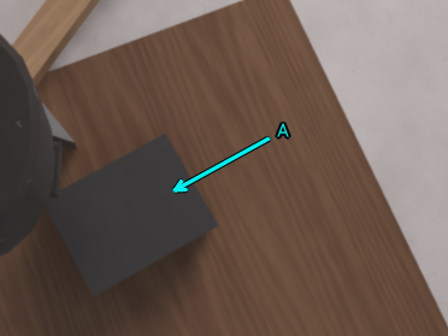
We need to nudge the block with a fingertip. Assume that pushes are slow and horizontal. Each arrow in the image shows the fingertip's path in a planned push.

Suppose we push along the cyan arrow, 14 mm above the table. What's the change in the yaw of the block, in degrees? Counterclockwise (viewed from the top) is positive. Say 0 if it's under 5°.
0
